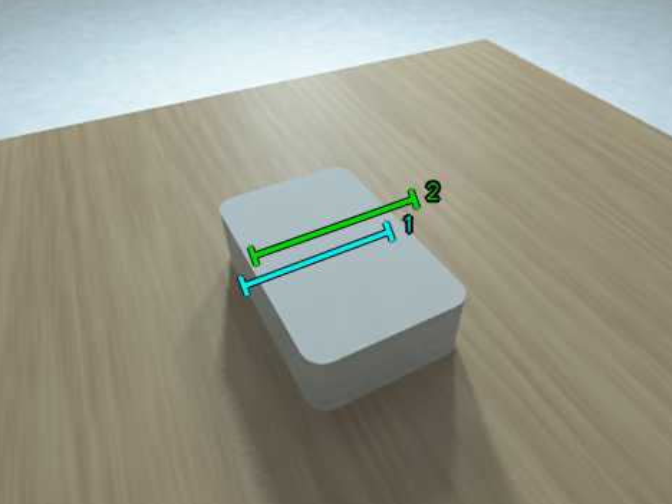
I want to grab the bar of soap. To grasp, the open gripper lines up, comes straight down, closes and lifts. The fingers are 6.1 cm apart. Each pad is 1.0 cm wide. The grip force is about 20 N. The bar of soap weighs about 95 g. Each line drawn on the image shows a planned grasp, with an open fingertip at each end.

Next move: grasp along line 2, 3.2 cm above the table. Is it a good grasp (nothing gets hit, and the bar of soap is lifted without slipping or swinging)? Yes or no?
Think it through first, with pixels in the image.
Open fingertips: (253, 256) and (414, 199)
Way in: clear.
Between the pads: nothing. They close 0.7 cm short of it.
Answer: No
